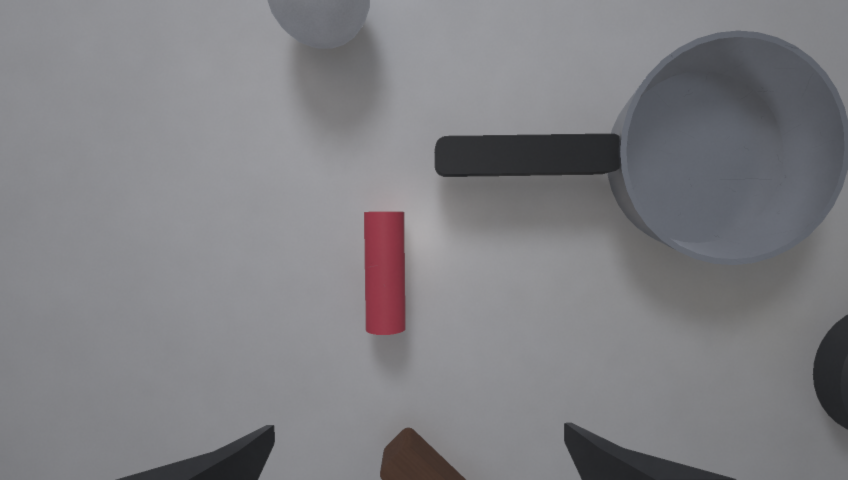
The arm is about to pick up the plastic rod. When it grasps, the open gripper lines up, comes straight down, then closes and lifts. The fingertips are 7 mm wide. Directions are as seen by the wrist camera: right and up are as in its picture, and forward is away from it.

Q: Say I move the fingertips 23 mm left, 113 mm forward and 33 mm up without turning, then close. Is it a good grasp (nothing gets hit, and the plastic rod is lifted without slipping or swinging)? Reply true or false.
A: true
